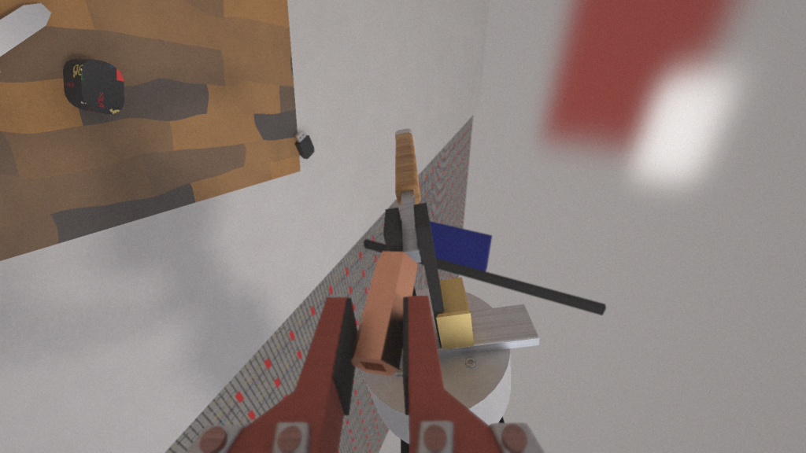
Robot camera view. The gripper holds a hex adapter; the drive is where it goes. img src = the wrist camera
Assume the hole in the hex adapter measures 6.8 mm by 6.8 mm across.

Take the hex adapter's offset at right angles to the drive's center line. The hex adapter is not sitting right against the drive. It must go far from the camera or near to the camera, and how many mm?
Far from the camera, by 3.1 mm.
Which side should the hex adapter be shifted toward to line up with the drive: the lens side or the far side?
the far side
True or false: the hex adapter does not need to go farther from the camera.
False
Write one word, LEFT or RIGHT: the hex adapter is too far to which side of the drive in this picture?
LEFT
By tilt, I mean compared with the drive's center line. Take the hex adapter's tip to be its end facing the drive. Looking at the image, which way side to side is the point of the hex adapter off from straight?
Right
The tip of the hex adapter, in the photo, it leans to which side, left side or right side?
right
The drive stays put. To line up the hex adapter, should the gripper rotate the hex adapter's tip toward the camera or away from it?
Rotate the tip 13° away from the camera.
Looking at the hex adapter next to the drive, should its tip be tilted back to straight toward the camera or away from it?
Its tip should be tilted back away from the camera.
